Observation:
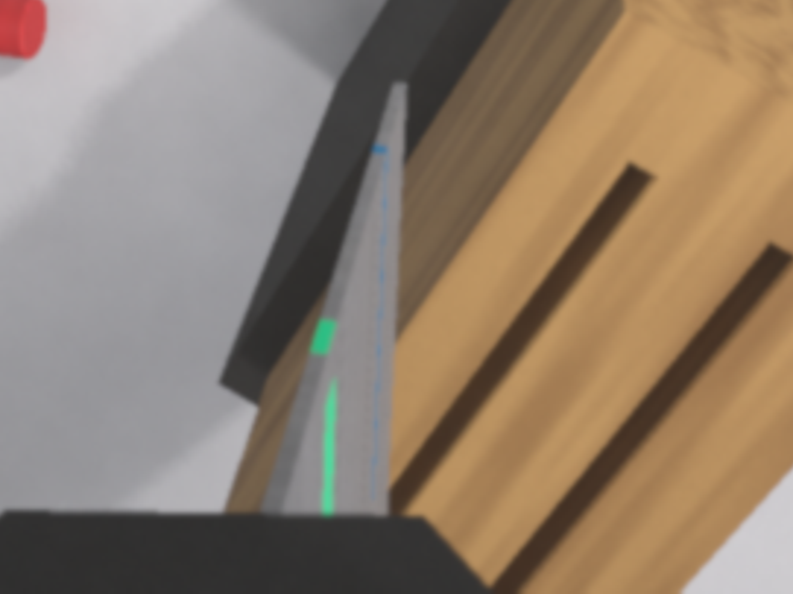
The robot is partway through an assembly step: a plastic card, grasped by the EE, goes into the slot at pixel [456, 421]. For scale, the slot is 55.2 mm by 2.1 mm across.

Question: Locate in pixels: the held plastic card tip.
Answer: [387, 383]
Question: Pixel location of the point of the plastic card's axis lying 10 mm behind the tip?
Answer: [368, 473]
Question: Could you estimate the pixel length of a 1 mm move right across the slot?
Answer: 12.5
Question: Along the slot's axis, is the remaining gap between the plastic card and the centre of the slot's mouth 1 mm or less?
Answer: Yes
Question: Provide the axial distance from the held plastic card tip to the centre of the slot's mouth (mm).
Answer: 0.3 mm
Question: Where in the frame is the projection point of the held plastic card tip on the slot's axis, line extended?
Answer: [455, 423]
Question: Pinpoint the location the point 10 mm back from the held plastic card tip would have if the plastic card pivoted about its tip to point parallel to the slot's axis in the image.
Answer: [369, 473]
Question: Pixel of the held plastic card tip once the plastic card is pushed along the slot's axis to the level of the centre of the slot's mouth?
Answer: [388, 380]
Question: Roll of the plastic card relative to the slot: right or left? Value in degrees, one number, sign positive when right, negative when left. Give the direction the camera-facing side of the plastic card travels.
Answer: -27
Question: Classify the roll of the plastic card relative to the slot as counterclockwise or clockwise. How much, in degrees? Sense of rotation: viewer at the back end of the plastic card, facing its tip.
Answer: Counterclockwise, 27 degrees
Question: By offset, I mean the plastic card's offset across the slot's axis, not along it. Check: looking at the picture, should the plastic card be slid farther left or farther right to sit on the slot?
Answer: Farther right
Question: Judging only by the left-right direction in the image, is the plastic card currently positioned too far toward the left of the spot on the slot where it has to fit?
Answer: Yes
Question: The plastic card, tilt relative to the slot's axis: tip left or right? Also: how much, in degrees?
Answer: 0 degrees
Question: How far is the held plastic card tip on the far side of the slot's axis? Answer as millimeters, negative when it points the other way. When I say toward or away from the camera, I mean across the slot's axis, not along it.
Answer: -2.4
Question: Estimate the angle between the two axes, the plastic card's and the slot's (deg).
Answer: 1 degree
